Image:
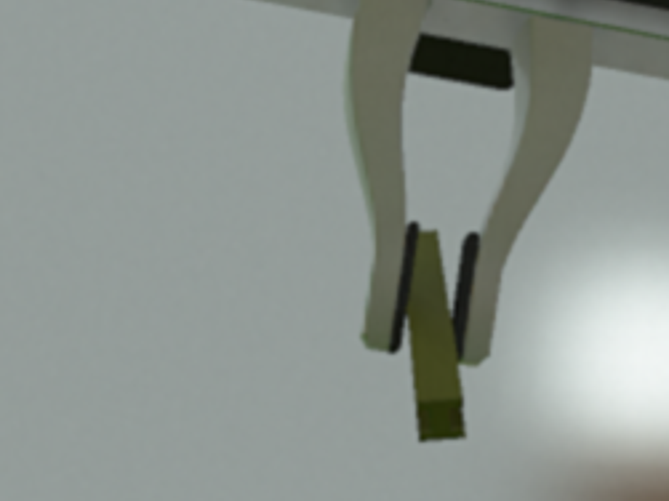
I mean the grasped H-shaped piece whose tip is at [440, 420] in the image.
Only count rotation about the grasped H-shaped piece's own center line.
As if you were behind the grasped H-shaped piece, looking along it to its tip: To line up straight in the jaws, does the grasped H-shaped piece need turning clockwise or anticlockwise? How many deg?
Anticlockwise, 16°

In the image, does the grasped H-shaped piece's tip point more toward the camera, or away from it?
Toward

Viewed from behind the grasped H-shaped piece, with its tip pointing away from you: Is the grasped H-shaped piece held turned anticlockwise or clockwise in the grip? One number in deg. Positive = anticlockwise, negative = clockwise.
-16

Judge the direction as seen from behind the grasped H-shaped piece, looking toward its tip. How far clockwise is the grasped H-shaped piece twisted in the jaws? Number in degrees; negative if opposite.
16

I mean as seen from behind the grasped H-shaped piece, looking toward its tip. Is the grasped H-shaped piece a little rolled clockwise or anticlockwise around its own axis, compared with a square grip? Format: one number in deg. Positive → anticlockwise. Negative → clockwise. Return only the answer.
-16
